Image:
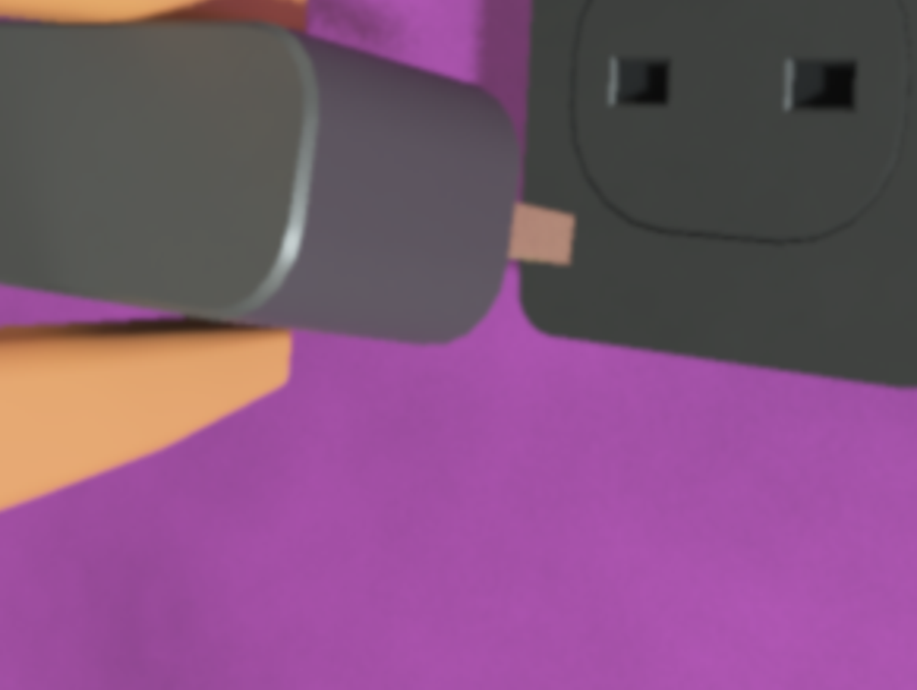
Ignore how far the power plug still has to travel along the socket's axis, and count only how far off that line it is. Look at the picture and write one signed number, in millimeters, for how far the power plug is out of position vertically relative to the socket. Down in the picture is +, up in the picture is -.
+15.5 mm

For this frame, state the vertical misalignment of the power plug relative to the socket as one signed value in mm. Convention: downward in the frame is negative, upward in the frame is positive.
-15.5 mm

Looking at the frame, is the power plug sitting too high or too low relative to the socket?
Too low

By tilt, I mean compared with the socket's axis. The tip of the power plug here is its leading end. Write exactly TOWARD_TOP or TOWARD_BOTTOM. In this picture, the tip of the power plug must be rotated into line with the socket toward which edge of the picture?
TOWARD_TOP

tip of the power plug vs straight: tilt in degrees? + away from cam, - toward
+3.4°

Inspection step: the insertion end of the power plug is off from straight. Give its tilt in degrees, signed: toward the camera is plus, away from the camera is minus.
-3.4°
